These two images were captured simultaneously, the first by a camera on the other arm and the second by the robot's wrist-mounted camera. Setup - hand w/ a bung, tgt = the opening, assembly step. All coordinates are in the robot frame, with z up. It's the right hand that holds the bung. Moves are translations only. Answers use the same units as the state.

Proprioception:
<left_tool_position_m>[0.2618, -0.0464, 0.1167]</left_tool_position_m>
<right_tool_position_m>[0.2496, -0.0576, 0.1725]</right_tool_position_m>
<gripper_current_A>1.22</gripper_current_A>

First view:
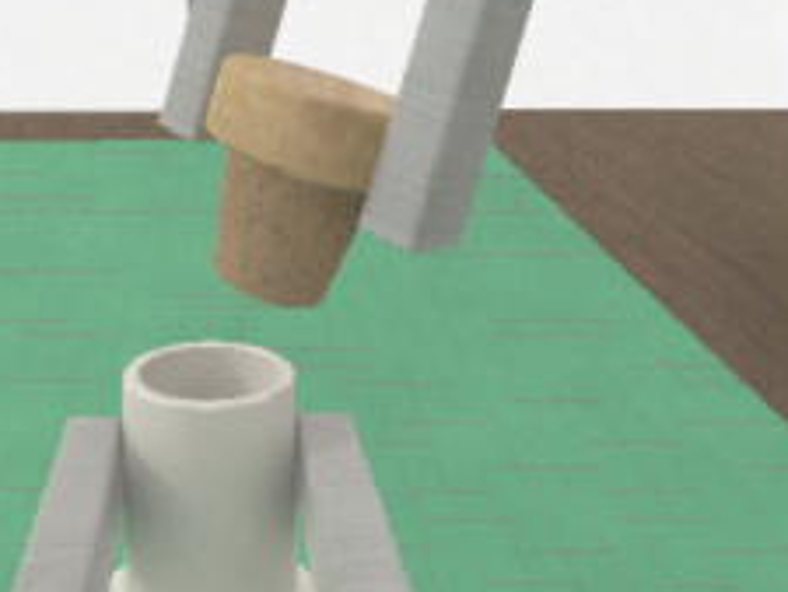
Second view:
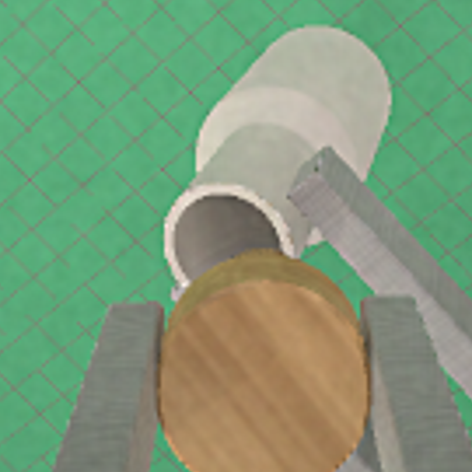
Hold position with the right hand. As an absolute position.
[0.2496, -0.0576, 0.1725]
